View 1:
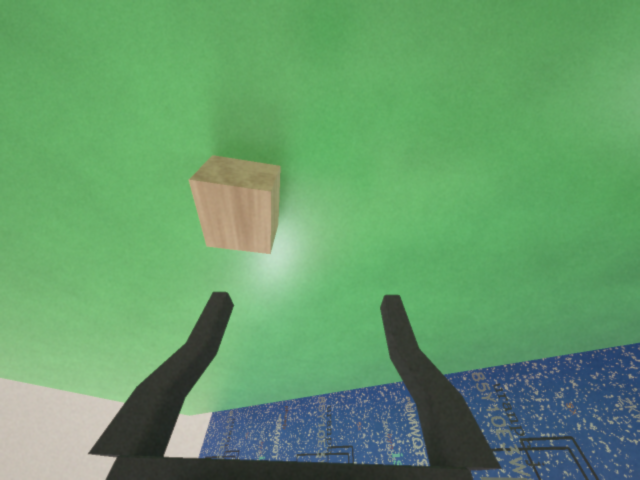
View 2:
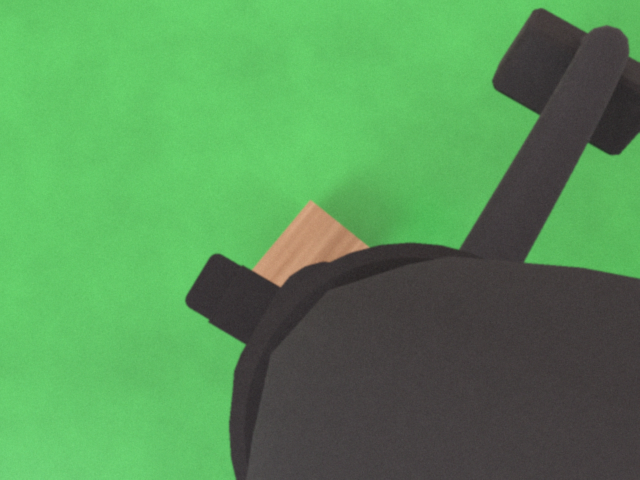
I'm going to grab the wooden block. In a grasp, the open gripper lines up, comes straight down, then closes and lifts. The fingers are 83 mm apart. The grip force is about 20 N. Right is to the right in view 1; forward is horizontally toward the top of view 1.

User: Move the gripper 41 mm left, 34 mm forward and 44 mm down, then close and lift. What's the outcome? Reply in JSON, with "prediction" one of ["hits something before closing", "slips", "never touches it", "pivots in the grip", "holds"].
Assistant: {"prediction": "holds"}

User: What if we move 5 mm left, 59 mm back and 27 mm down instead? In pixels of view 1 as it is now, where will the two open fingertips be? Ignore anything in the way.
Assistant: (256, 310) and (356, 312)

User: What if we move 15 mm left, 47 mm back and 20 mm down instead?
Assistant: (236, 310) and (344, 312)

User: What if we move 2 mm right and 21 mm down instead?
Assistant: (245, 269) and (378, 271)
